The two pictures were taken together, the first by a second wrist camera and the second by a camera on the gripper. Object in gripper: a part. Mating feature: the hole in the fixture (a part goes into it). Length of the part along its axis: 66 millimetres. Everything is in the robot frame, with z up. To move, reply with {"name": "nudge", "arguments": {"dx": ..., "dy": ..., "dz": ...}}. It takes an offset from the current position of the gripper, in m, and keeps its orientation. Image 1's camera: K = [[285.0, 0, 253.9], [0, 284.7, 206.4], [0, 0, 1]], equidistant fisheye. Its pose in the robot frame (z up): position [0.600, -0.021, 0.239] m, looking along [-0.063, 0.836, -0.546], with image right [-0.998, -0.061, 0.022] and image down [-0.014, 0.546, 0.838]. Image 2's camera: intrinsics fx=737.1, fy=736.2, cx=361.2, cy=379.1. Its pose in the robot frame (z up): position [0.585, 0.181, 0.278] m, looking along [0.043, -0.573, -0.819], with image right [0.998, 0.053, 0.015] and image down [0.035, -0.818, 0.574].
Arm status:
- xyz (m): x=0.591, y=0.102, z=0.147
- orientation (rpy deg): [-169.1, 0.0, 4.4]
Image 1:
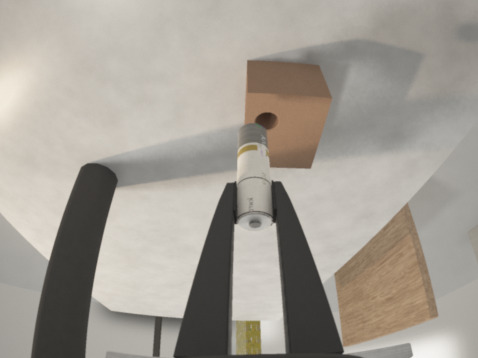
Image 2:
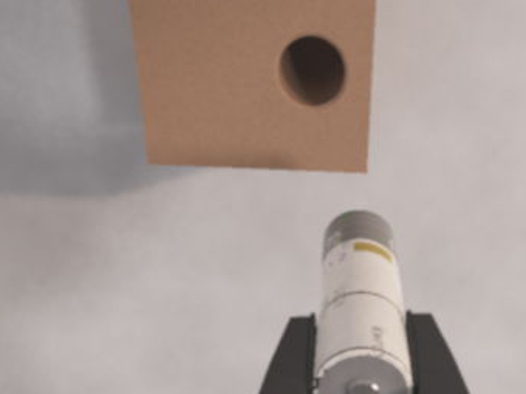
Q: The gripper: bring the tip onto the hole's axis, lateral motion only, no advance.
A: {"name": "nudge", "arguments": {"dx": -0.015, "dy": 0.030, "dz": 0.000}}
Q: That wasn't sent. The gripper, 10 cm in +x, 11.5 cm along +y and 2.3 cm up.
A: {"name": "nudge", "arguments": {"dx": 0.100, "dy": 0.115, "dz": 0.023}}
